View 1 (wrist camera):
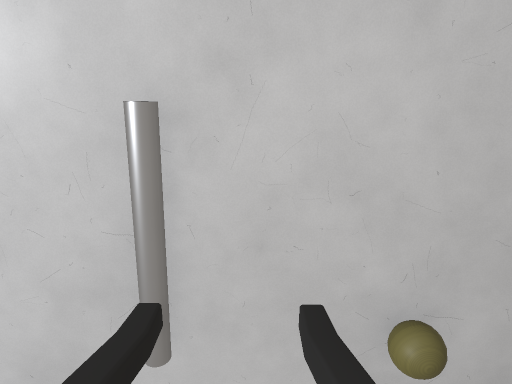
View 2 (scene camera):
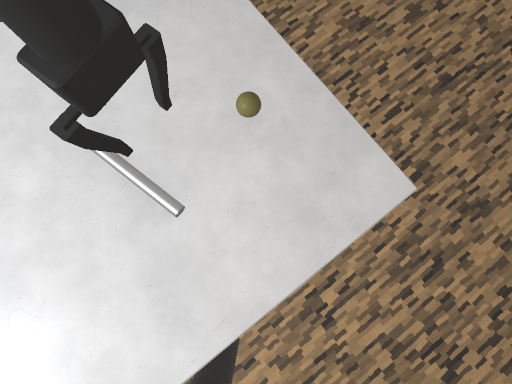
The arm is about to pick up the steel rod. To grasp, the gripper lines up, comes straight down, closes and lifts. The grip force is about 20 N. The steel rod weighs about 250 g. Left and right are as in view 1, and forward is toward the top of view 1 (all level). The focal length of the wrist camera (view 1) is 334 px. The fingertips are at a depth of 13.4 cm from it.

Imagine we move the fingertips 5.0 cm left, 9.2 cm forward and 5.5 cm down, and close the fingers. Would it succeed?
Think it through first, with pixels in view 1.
Open fingertips: (76, 82) and (189, 83)
Their height above the table: 1.0 cm
Way in: clear.
Between the pads: nothing. They close 0.3 cm to the side of it.
Answer: No.
